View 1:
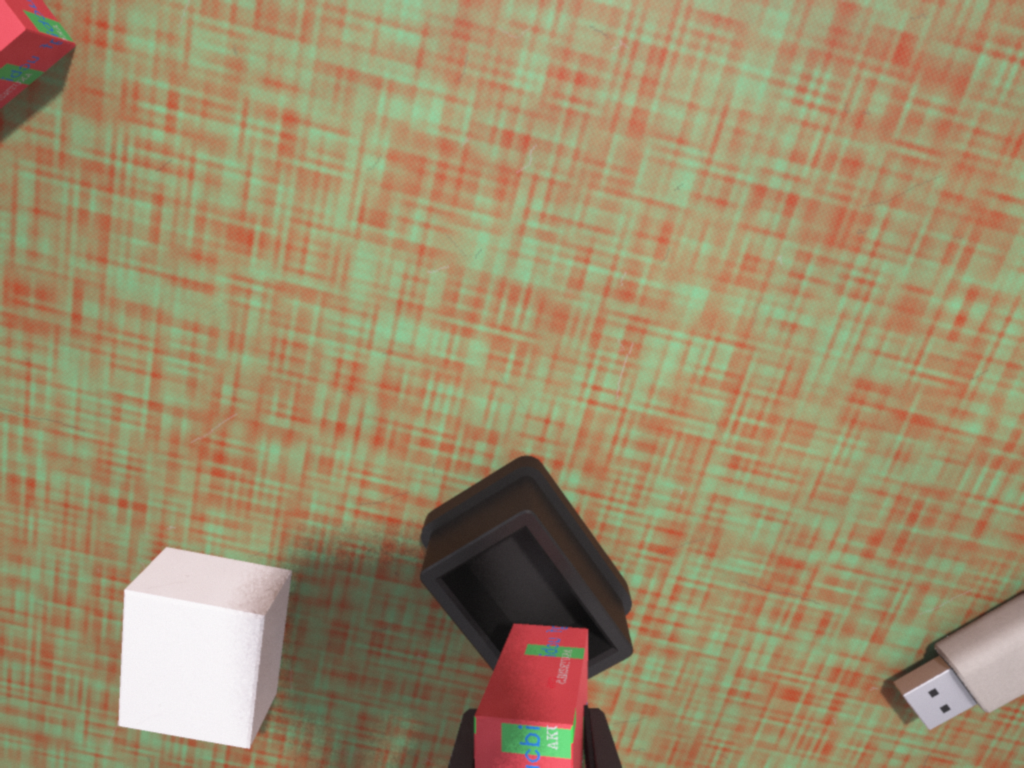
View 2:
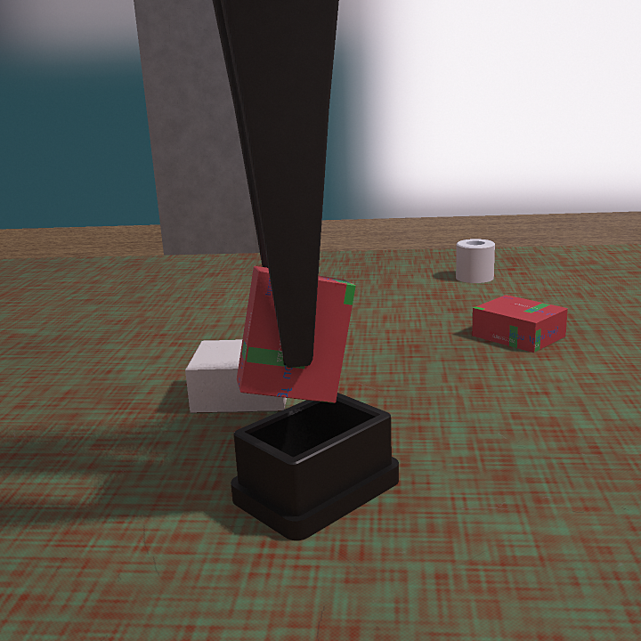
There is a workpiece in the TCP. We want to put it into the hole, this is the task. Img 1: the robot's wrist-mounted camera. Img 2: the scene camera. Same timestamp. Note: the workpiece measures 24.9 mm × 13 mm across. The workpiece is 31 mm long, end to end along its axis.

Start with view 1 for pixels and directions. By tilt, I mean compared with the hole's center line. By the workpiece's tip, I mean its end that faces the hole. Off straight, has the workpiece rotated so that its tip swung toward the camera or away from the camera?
Away from the camera
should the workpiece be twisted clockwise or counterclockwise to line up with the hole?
counterclockwise
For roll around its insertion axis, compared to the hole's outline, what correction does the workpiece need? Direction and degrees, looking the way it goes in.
Counterclockwise 33°
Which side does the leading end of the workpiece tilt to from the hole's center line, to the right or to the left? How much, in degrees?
8 degrees right
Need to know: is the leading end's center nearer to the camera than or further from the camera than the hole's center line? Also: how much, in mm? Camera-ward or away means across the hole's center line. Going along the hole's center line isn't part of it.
7.7 mm further
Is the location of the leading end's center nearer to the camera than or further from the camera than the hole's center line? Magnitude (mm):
7.7 mm further
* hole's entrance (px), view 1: [528, 615]
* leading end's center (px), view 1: [550, 695]
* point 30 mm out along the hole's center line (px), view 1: [529, 739]
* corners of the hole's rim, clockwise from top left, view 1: [440, 580], [524, 530], [613, 650], [531, 694]
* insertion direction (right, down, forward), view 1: [0.02, -0.28, 0.96]
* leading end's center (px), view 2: [284, 391]
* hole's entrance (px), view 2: [313, 422]
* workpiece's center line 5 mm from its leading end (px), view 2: [287, 373]
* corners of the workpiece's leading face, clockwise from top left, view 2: [236, 380], [325, 390], [335, 403], [240, 392]
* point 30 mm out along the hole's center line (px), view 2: [307, 320]
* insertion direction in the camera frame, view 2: [0.05, 0.95, 0.32]
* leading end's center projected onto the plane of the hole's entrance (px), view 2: [287, 432]
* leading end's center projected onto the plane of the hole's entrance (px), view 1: [548, 649]
